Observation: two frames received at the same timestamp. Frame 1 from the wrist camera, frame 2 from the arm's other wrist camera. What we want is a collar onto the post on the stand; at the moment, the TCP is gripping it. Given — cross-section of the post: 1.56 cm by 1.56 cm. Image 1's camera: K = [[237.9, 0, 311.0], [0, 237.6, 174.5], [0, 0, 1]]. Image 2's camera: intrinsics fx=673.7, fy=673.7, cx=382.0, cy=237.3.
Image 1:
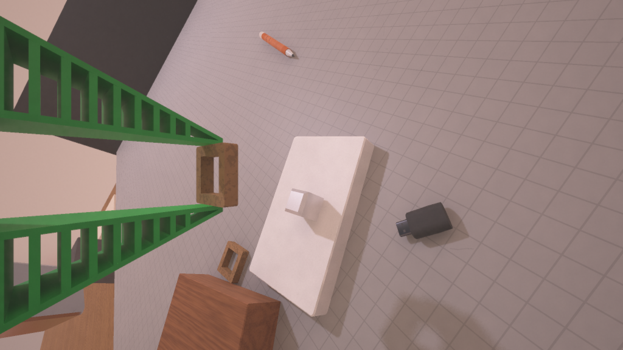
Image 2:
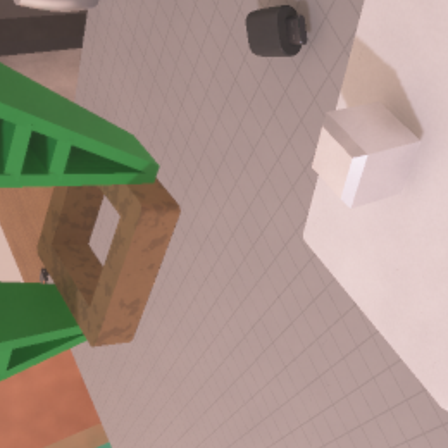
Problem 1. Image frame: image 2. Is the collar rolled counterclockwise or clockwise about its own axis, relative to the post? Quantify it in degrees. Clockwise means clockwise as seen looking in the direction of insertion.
Counterclockwise, 7°
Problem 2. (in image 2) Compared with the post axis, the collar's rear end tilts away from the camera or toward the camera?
Toward
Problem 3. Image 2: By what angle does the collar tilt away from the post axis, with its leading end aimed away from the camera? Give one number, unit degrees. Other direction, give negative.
12
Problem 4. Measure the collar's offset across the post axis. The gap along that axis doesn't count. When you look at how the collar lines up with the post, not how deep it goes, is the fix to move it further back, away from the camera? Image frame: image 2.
Yes
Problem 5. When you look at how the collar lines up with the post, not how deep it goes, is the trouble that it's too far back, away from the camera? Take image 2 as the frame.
No
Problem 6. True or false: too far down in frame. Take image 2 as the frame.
True
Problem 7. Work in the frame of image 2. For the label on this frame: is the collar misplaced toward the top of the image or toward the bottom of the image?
Bottom
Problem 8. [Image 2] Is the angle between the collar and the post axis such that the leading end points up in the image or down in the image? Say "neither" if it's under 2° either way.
Down
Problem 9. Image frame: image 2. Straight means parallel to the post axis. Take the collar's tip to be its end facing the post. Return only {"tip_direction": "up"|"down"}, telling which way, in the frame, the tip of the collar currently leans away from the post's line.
{"tip_direction": "down"}
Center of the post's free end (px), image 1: (294, 201)
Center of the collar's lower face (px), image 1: (222, 174)
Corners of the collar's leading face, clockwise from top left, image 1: (209, 148), (238, 143), (238, 206), (209, 201)
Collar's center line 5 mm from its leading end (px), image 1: (212, 174)
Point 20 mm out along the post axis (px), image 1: (270, 192)
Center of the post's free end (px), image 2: (331, 162)
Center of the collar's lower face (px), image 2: (121, 231)
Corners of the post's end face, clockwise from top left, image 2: (322, 126), (352, 158), (340, 199), (311, 167)
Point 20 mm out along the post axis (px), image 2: (252, 183)
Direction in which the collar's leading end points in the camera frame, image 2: [0.66, 0.00, 0.75]
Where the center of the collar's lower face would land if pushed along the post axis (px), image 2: (339, 173)
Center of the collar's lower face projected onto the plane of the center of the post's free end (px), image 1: (291, 199)
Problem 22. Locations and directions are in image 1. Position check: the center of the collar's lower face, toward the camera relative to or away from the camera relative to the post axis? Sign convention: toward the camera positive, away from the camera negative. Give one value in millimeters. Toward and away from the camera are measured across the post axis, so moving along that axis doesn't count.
-3
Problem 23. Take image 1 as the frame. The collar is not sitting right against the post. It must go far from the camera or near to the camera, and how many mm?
Near to the camera, by 3 mm.
